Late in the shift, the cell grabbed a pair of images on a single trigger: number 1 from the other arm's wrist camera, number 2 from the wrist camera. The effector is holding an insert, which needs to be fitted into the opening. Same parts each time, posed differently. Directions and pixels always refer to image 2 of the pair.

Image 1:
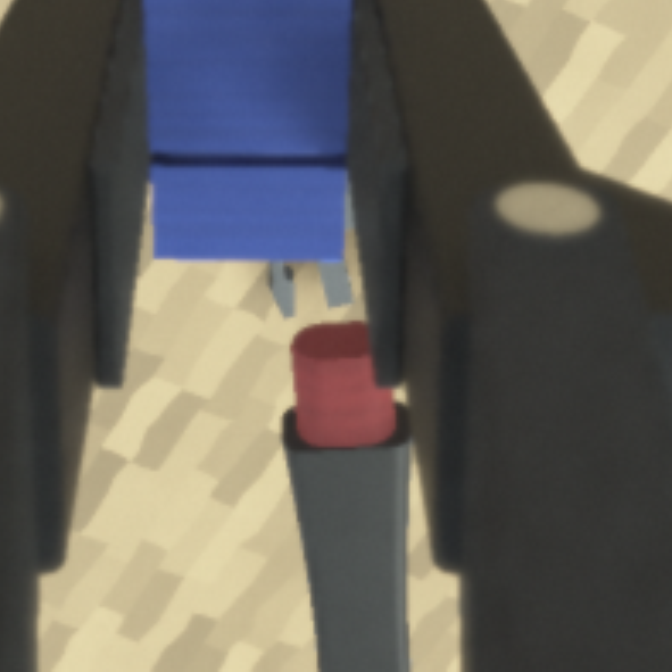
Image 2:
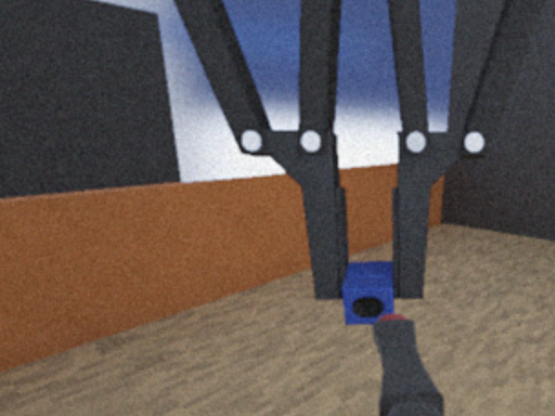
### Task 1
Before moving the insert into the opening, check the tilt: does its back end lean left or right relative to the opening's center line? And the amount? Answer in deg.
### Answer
Right, 3 degrees

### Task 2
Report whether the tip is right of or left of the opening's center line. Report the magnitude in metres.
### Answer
Right, 0.0068 m

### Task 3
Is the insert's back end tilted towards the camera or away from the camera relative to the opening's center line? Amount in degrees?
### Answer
Towards, 11 degrees

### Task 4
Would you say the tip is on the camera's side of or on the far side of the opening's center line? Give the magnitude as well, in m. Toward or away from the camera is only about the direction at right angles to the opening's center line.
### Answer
Camera's side, 0.0015 m

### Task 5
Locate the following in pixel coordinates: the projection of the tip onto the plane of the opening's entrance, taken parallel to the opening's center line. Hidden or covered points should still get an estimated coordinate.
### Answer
(393, 304)

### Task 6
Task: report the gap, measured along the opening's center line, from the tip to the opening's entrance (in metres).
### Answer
0.0118 m

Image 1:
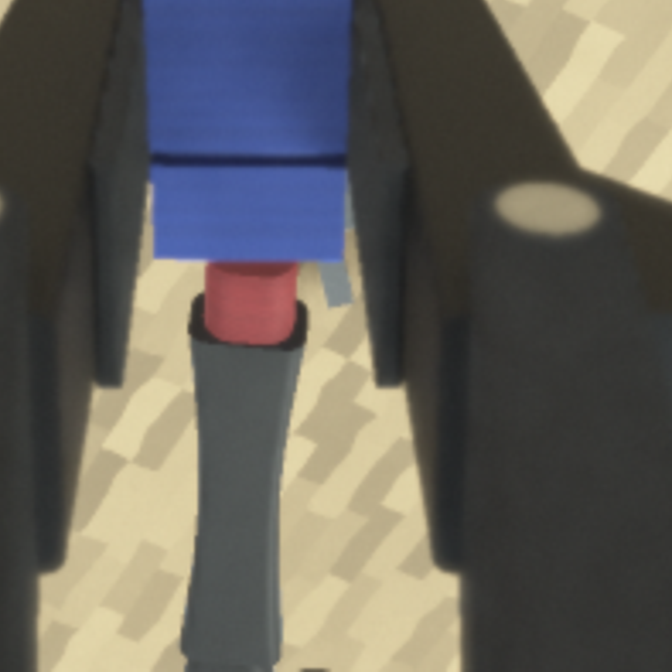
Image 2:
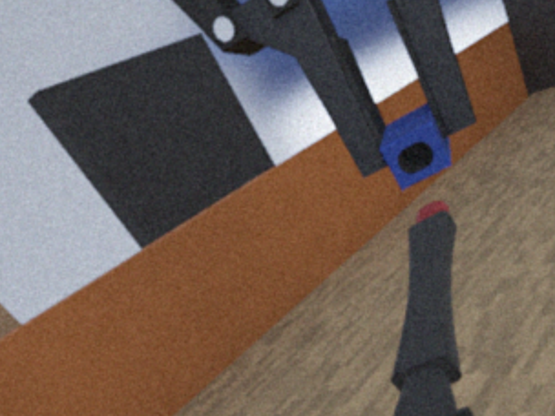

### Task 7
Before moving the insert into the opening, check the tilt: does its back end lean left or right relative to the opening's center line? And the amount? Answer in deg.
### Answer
0 degrees

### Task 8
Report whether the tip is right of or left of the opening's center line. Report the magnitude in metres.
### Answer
Right, 0.0047 m

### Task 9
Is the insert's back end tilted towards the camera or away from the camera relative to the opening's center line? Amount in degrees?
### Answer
Away, 4 degrees

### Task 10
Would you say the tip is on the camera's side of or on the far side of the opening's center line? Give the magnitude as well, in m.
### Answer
Far side, 0.0082 m

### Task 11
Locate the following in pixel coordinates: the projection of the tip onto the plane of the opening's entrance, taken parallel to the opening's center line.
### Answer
(433, 193)

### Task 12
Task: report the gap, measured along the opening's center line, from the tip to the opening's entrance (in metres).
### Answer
0.0122 m

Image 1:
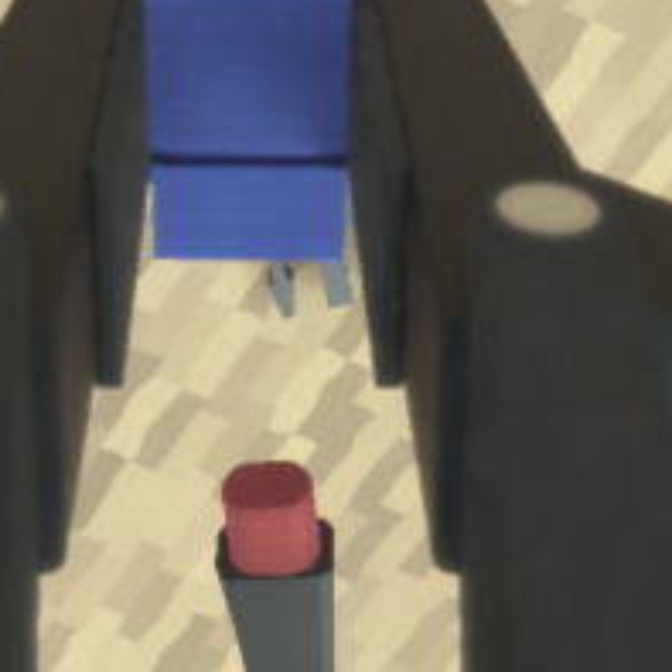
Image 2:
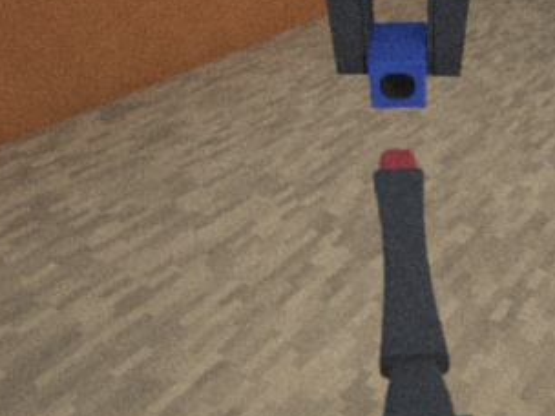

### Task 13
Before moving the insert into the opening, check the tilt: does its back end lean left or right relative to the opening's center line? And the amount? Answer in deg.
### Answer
Right, 5 degrees

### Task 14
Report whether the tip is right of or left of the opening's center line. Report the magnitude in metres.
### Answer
Right, 0.0013 m

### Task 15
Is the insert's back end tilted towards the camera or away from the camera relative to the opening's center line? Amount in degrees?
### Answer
Towards, 1 degree

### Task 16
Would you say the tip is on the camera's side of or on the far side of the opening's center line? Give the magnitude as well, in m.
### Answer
Far side, 0.0006 m

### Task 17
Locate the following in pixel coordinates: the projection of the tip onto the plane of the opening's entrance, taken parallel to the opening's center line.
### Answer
(402, 89)

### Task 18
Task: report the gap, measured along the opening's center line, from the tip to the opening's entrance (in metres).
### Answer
0.0294 m

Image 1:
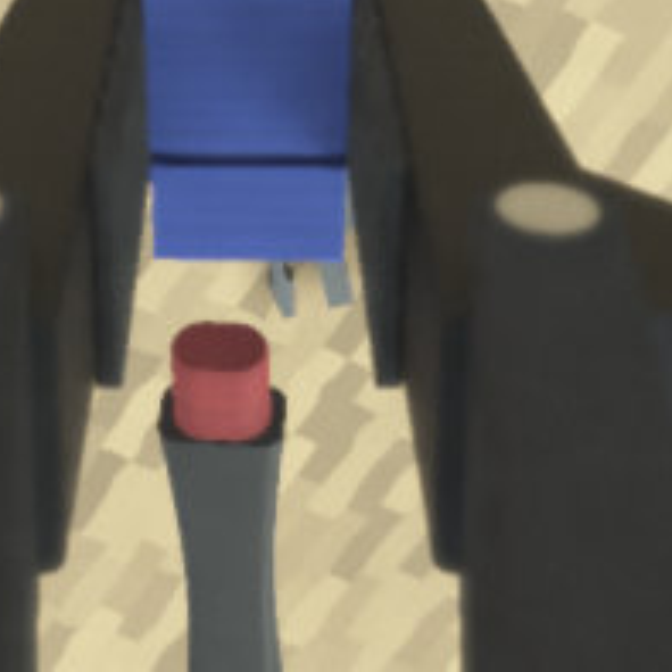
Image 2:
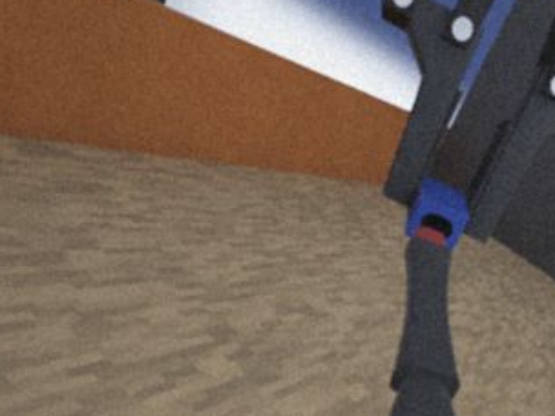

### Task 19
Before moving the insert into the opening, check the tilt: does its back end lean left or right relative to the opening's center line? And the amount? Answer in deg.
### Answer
Left, 1 degree

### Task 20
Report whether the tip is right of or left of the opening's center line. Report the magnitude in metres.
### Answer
Left, 0.0020 m

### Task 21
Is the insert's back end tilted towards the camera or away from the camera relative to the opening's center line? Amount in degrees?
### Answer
Away, 4 degrees

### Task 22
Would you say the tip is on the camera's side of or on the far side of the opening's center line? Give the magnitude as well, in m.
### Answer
Camera's side, 0.0016 m

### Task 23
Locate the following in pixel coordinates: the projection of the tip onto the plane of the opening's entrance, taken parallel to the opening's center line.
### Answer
(428, 221)

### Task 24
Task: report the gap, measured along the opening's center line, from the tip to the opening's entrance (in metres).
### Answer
0.0126 m

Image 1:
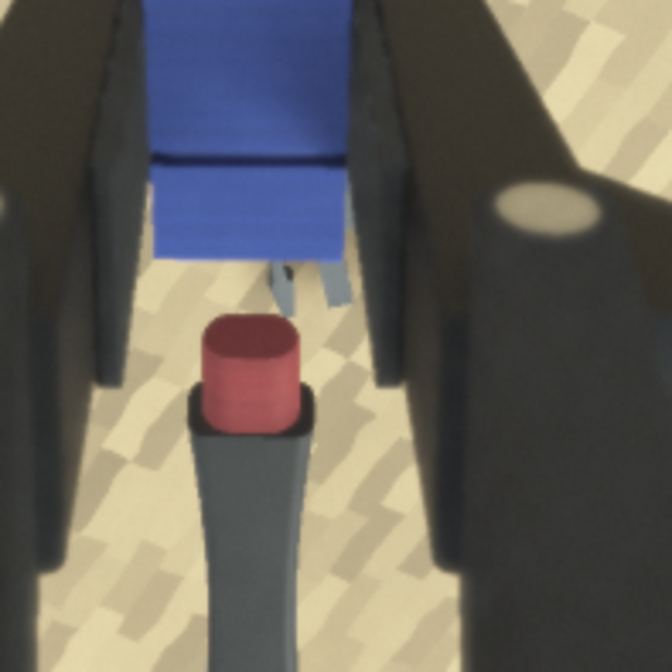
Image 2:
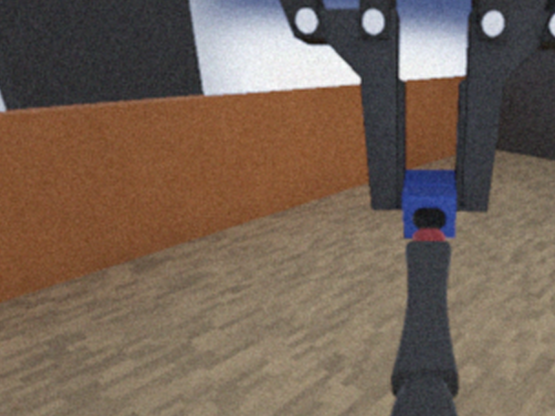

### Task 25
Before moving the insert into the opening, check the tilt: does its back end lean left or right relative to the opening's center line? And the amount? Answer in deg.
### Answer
0 degrees

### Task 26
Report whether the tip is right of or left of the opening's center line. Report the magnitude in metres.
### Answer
0.0000 m

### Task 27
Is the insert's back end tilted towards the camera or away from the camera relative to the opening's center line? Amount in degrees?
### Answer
0 degrees

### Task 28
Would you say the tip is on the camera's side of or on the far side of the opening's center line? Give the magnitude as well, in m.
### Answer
0.0000 m

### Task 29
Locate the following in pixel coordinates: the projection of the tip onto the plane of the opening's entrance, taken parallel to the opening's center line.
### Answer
(429, 219)

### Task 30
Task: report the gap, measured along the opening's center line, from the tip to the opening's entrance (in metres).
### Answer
0.0121 m

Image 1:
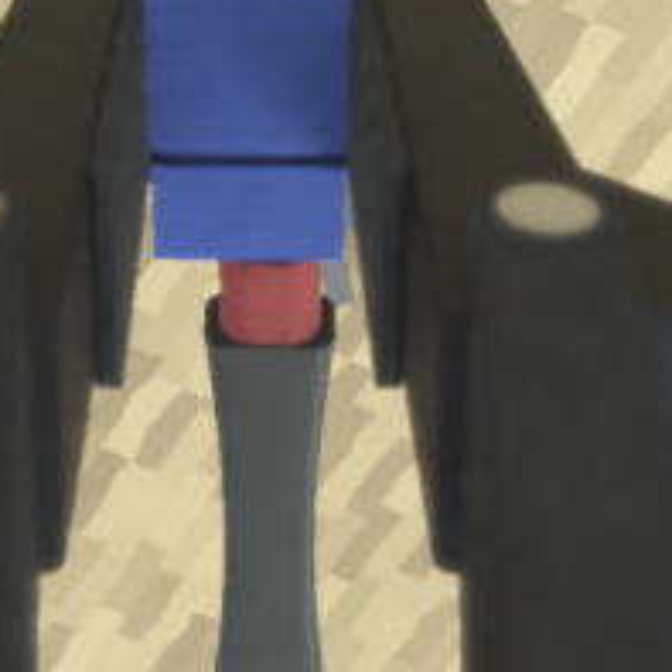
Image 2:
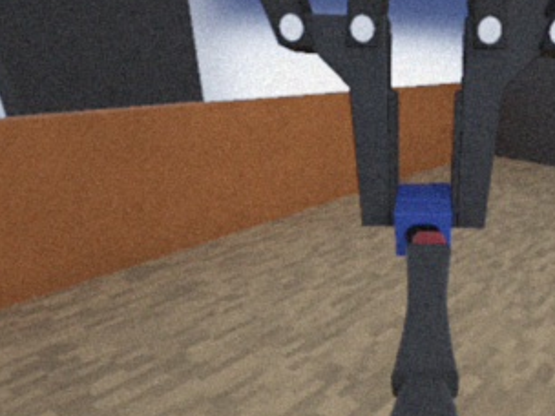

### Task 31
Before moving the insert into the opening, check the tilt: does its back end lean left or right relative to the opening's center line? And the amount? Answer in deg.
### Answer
0 degrees

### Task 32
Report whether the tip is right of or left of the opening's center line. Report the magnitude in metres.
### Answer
Right, 0.0015 m

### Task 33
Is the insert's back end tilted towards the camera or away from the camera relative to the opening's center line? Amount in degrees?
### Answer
0 degrees

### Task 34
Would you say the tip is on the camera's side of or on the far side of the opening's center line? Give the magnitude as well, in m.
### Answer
0.0000 m

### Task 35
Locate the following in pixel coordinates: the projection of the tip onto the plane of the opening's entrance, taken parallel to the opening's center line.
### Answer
(428, 236)

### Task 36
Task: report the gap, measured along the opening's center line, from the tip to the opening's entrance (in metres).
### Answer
0.0028 m
